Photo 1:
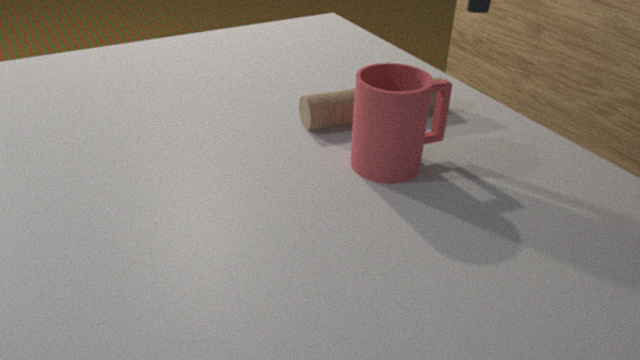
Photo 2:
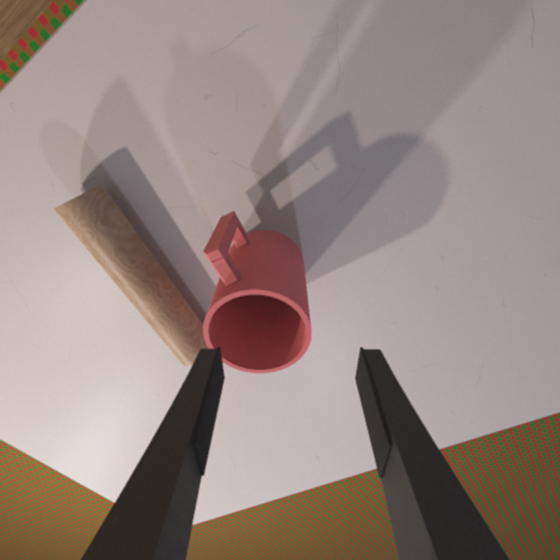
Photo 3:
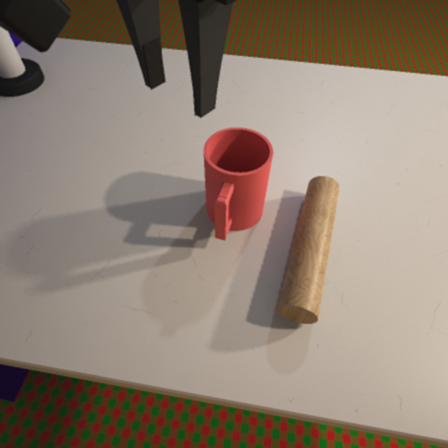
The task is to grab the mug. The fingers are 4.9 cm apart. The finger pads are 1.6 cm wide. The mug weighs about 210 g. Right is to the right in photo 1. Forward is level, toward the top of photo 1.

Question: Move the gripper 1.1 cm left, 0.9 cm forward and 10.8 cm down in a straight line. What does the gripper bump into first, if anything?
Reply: The mug
